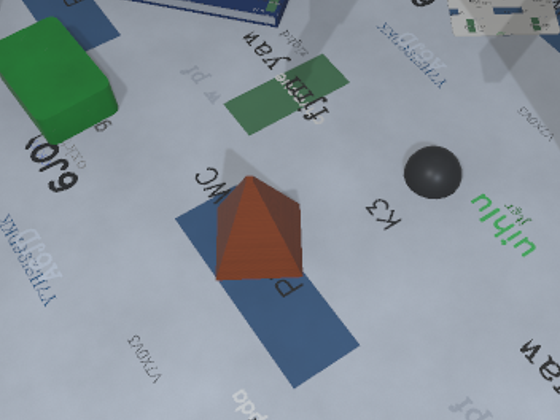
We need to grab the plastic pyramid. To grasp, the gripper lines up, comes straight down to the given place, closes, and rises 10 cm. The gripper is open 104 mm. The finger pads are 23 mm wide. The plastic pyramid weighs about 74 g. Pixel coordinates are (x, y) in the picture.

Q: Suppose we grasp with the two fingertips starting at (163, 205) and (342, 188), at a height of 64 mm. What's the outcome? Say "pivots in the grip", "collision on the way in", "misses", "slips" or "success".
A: success
